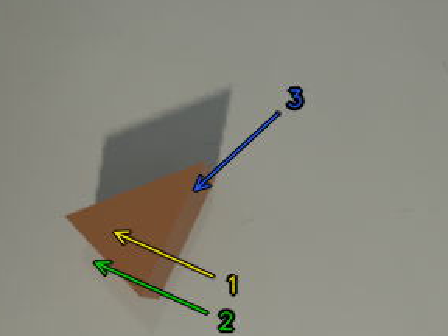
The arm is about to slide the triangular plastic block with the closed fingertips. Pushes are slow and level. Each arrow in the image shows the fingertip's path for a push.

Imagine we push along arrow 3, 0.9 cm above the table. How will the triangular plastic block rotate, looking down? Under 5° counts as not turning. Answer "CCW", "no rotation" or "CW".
no rotation
